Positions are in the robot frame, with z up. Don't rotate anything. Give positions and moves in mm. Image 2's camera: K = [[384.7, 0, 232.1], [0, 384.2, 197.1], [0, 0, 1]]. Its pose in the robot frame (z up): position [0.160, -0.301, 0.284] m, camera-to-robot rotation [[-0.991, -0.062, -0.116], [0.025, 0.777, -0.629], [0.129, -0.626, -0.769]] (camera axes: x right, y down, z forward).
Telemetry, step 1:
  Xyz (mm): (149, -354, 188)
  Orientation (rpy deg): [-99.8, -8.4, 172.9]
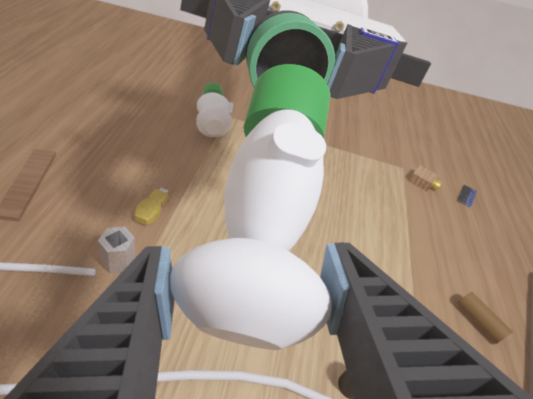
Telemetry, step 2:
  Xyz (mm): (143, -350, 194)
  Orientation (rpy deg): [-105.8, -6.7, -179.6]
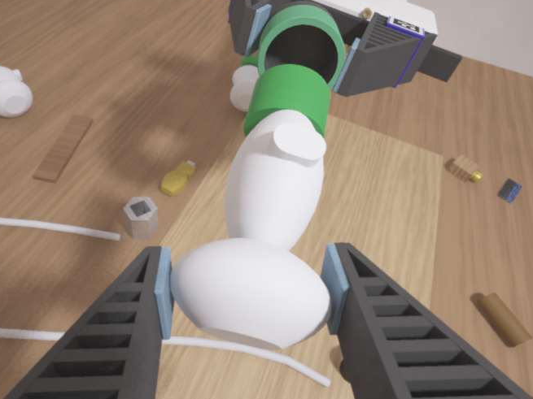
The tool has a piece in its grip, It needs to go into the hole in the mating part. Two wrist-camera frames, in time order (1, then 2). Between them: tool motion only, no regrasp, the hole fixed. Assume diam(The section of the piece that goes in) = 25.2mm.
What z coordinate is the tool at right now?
194
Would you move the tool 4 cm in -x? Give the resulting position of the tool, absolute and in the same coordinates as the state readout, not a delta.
(103, -350, 194)
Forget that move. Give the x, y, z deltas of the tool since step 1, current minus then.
(-6, 4, 6)
